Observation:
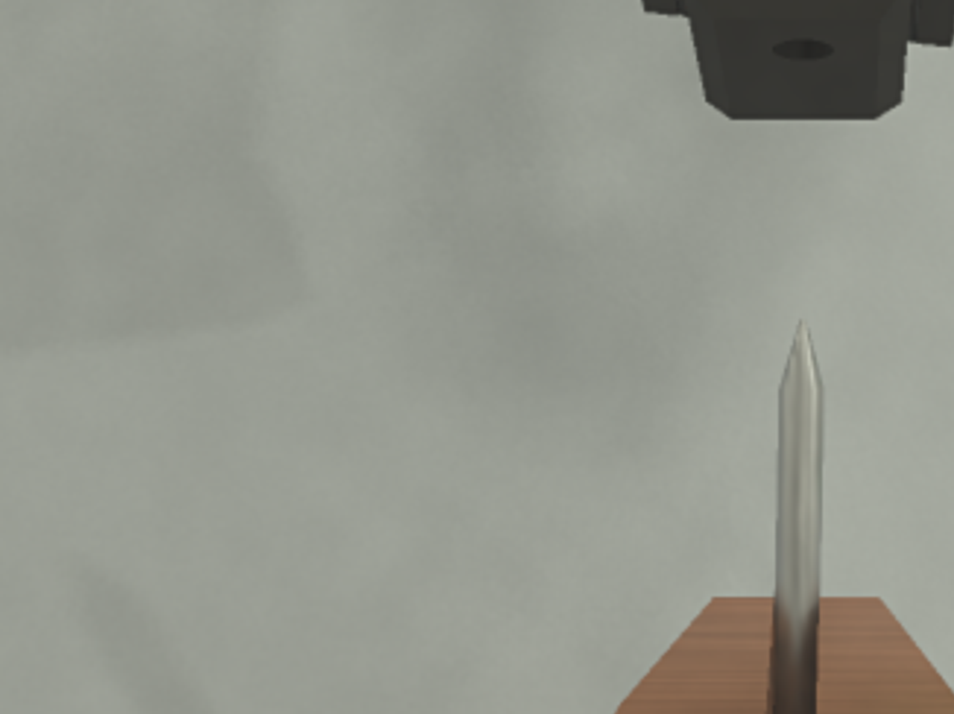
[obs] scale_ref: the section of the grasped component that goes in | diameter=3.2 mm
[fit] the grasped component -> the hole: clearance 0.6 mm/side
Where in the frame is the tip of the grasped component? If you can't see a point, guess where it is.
(803, 320)

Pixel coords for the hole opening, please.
(803, 50)

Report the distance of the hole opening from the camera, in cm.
14.2 cm

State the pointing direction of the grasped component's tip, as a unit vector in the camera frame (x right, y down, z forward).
[0.02, -1.00, 0.09]

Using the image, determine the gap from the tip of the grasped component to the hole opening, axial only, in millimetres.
18.5

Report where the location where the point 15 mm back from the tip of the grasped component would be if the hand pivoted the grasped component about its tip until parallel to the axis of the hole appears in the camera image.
(800, 537)

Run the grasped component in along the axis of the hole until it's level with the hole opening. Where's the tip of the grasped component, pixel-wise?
(805, 72)

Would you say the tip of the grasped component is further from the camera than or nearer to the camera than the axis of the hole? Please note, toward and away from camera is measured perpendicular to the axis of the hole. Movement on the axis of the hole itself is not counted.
Further

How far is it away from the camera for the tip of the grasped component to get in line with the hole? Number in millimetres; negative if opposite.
-4.8

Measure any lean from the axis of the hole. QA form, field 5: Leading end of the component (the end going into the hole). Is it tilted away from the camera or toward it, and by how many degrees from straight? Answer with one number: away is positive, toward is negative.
-13°

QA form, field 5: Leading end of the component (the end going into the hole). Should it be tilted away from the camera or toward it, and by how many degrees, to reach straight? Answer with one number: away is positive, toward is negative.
13°

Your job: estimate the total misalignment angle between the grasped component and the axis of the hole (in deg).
13

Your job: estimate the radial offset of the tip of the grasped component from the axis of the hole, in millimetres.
4.8
